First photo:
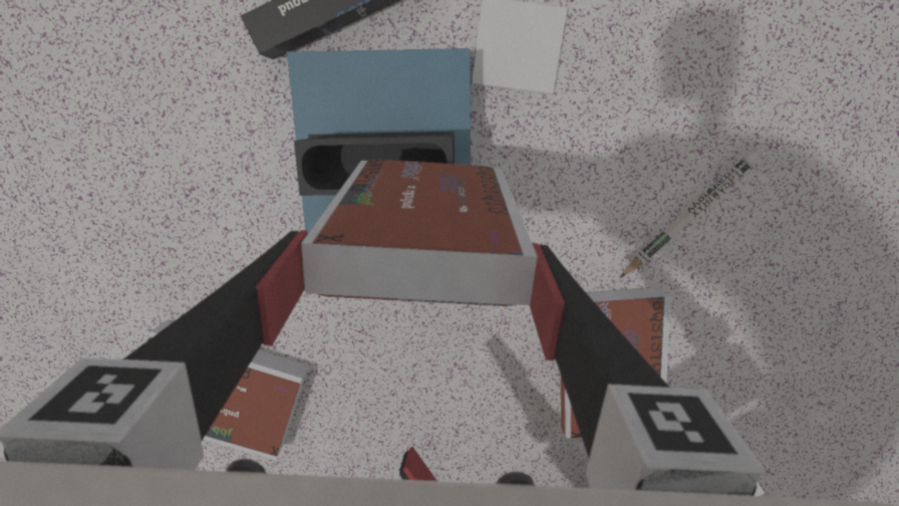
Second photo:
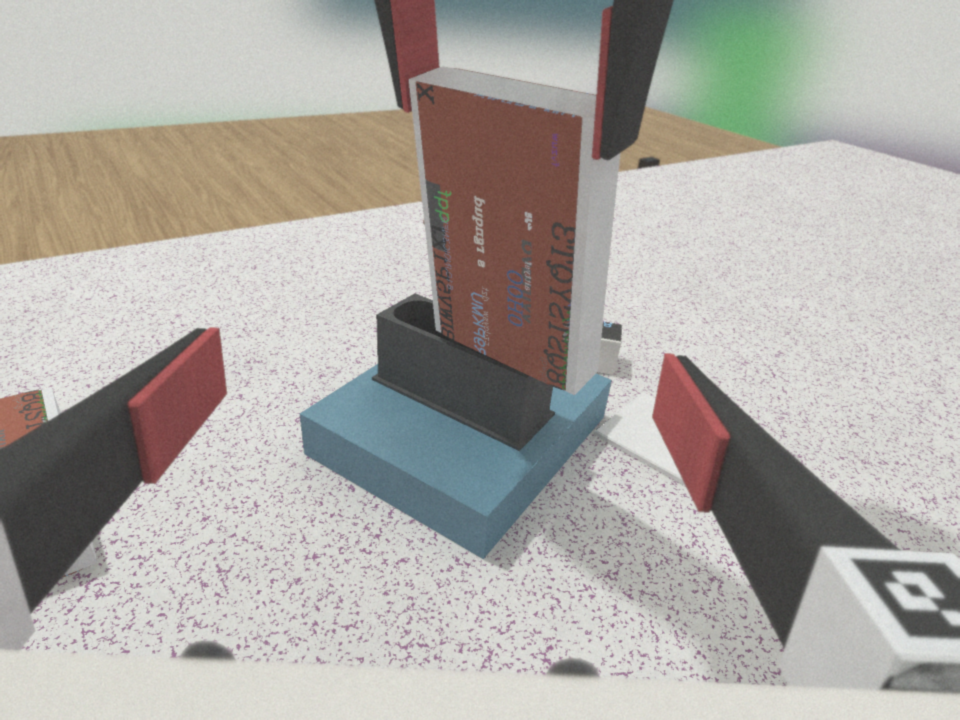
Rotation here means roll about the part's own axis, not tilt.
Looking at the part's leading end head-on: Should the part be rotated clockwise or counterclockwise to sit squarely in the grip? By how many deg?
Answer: 0.0 deg
